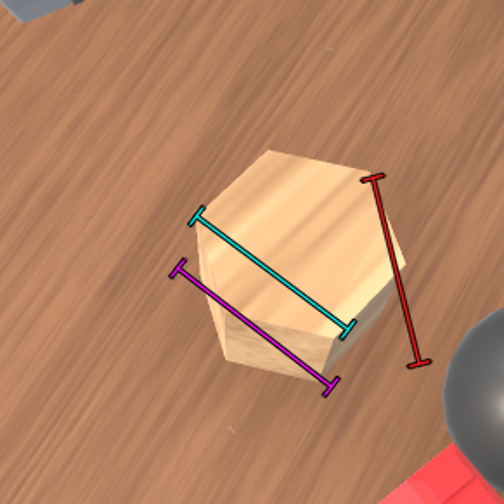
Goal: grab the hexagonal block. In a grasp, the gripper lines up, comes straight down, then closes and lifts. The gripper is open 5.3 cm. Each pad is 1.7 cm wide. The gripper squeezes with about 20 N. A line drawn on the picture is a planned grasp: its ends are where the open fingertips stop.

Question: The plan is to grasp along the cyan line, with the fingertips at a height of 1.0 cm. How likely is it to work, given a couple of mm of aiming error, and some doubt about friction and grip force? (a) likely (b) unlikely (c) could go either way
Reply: b
